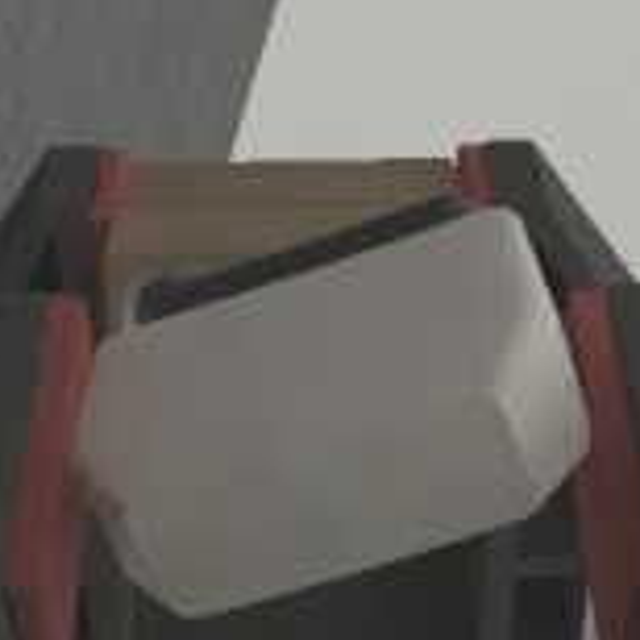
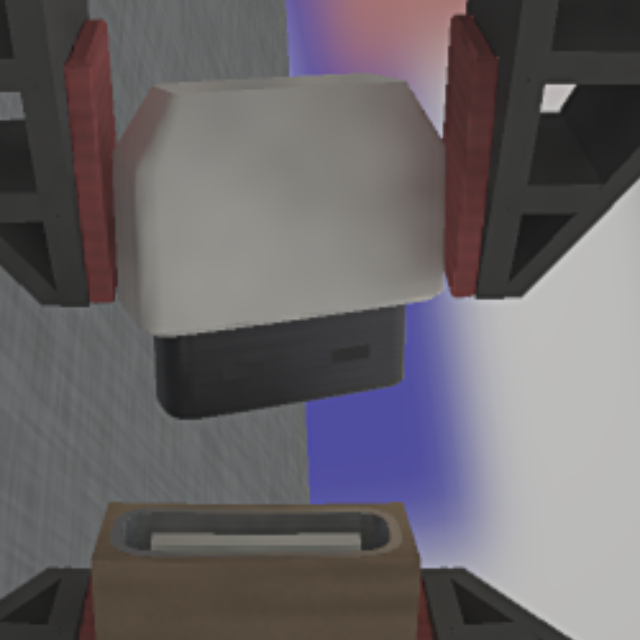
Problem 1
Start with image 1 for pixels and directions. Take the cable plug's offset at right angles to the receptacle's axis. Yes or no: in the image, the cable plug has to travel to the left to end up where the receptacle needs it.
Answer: Yes
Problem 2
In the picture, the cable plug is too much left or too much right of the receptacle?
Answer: Too much right
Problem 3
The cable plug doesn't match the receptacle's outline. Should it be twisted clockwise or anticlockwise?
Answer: clockwise
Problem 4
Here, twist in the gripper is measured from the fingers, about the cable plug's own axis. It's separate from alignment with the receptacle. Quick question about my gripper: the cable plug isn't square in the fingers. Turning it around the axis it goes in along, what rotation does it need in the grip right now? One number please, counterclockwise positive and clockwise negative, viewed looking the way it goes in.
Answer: -20°
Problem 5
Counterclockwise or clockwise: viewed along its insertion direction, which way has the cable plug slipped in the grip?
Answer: It has slipped counterclockwise in the grip.
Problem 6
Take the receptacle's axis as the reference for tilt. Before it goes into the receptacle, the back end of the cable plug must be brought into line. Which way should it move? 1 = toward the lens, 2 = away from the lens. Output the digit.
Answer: 1
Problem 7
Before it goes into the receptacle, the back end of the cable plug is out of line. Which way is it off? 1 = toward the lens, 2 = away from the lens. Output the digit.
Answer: 2
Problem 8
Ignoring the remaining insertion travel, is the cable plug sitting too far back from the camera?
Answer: No.
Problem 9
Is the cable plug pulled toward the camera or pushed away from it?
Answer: pulled
